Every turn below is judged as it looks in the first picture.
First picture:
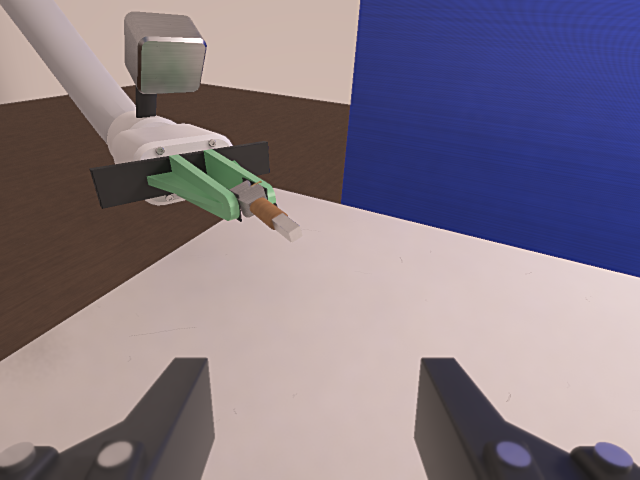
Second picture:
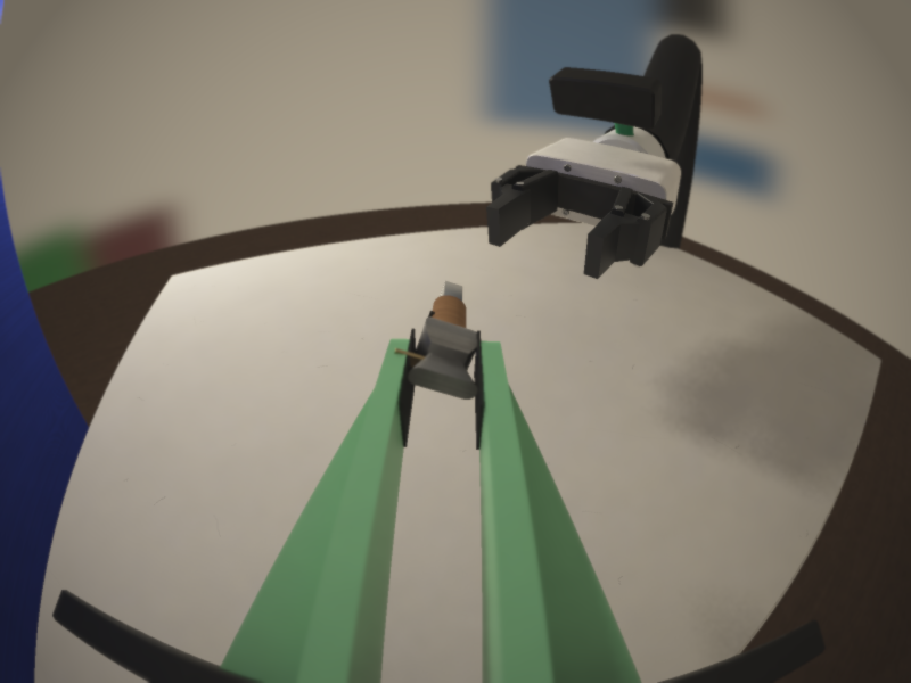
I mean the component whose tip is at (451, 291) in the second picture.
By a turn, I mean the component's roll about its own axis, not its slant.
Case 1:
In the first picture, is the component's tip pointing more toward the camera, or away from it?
Toward
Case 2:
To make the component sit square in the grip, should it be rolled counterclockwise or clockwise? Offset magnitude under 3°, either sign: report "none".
Clockwise
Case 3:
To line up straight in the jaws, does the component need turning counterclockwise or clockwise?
Clockwise
